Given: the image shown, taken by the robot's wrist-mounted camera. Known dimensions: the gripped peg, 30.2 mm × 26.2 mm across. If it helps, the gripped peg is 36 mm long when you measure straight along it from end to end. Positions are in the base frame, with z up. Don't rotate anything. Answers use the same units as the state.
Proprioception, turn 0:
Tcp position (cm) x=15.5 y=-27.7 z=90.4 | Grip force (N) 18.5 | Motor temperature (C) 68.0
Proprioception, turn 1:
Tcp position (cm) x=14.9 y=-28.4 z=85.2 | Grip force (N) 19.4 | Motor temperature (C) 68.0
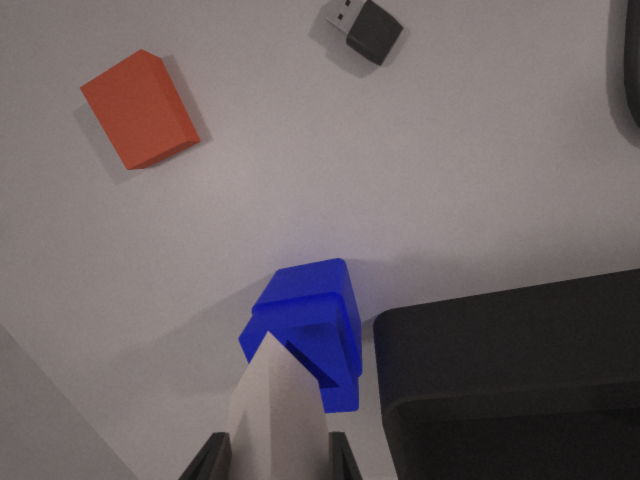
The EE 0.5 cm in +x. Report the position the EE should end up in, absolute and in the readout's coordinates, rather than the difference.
x=15.4 y=-28.4 z=85.2
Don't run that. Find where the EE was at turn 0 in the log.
x=15.5 y=-27.7 z=90.4
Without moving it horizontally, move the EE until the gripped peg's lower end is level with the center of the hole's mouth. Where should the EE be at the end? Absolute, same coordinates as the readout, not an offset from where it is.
x=14.9 y=-28.4 z=83.6
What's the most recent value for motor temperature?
68.0 C
